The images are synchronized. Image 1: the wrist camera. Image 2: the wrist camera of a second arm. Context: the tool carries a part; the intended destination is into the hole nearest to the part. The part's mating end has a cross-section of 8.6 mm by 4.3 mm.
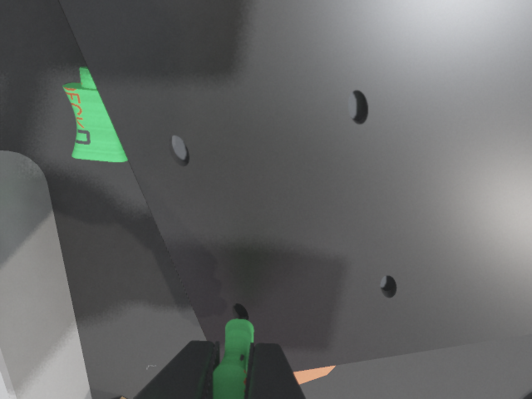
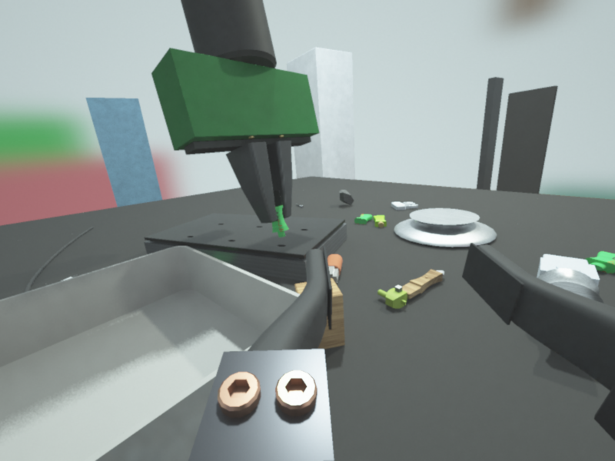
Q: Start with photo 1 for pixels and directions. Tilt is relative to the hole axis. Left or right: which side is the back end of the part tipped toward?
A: Left
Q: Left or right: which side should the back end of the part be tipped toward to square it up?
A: Right
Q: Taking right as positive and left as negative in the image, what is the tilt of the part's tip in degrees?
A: 2°
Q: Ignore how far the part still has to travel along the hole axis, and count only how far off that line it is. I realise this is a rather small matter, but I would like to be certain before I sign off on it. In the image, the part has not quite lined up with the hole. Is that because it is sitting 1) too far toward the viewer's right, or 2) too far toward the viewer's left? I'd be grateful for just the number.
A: 1
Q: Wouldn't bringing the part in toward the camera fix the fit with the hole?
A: Yes
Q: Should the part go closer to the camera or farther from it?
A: Closer
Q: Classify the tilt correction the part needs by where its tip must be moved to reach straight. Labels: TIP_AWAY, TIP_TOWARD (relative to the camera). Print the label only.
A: TIP_TOWARD
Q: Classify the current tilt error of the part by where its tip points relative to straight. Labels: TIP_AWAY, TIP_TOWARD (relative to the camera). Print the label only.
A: TIP_AWAY
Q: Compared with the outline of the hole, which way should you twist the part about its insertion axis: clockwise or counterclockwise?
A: Twist it counterclockwise.
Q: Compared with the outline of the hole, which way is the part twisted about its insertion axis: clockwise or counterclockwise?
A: It's twisted clockwise.
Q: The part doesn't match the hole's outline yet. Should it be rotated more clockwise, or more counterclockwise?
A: It should be rotated more counterclockwise.
